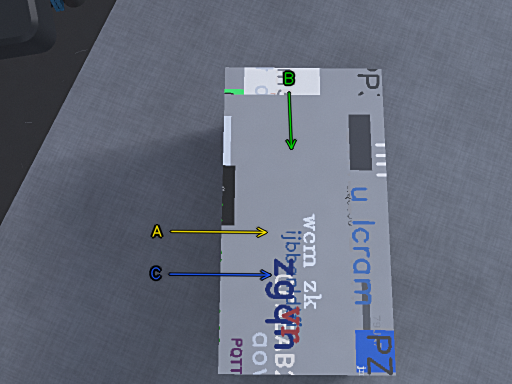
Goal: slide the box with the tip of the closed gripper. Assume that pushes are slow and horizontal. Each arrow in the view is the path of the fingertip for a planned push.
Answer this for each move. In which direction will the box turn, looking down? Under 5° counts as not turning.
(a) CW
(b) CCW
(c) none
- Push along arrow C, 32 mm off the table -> b
